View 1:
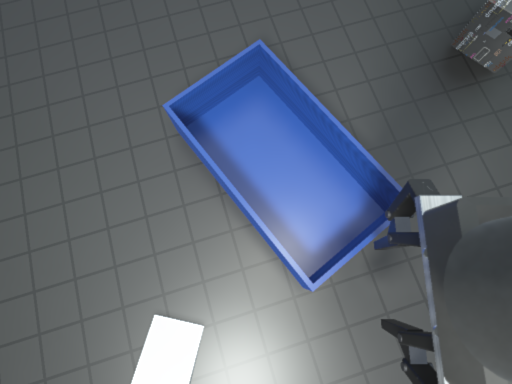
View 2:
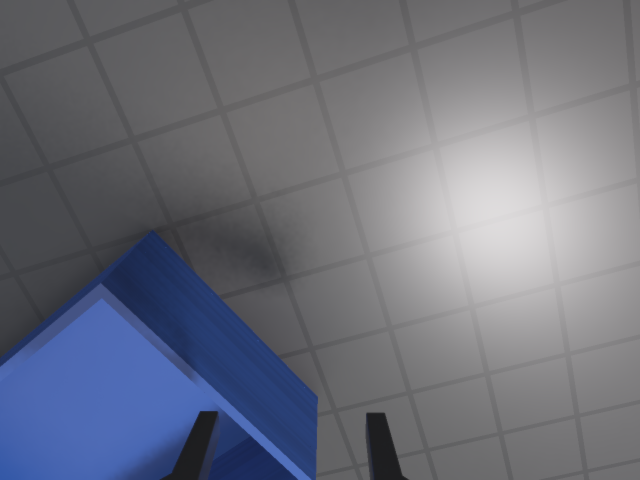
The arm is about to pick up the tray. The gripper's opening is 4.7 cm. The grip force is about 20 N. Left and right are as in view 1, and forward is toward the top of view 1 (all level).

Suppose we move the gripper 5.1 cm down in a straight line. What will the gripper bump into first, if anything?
The tray
